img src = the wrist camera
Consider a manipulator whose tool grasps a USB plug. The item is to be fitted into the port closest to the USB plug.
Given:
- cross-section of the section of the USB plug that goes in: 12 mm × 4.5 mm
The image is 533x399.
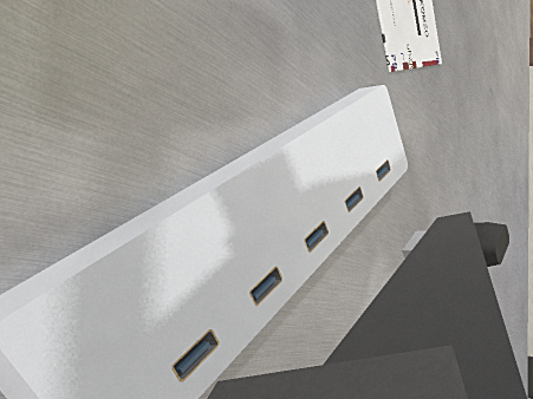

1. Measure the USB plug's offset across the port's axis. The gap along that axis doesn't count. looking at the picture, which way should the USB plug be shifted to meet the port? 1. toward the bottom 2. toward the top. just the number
2
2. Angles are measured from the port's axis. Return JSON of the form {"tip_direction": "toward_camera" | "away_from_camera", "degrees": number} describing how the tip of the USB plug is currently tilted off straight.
{"tip_direction": "away_from_camera", "degrees": 2}
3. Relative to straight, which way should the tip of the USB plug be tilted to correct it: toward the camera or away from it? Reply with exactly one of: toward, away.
toward
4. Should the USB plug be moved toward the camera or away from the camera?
toward the camera
